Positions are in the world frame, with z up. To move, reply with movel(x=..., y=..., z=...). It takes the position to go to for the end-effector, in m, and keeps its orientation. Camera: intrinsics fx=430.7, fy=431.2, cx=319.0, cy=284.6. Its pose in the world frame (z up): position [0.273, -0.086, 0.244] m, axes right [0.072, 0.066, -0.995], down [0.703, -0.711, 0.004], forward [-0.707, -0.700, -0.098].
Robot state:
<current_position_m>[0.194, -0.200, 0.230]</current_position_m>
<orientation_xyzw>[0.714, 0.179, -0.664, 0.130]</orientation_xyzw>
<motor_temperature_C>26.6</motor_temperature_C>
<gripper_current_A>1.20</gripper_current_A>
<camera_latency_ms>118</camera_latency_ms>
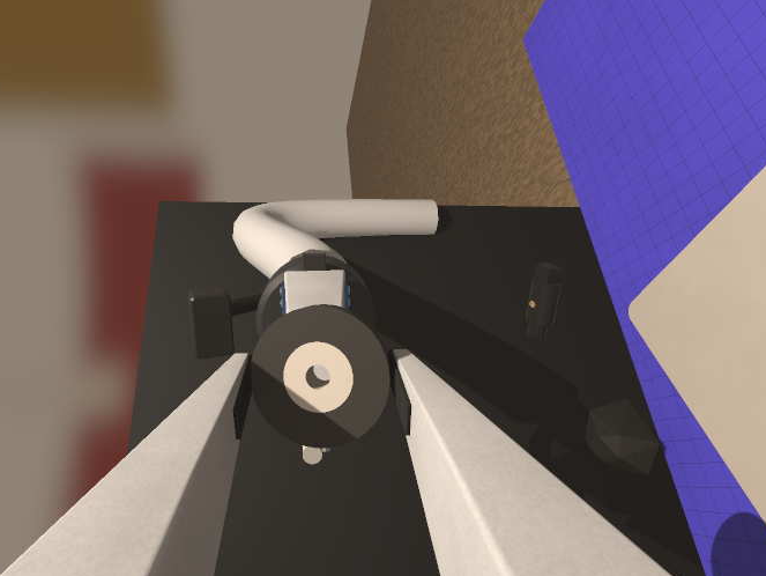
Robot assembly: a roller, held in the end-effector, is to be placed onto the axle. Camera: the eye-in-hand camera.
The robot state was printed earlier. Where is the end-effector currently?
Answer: [0.194, -0.200, 0.230]

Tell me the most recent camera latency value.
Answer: 118 ms
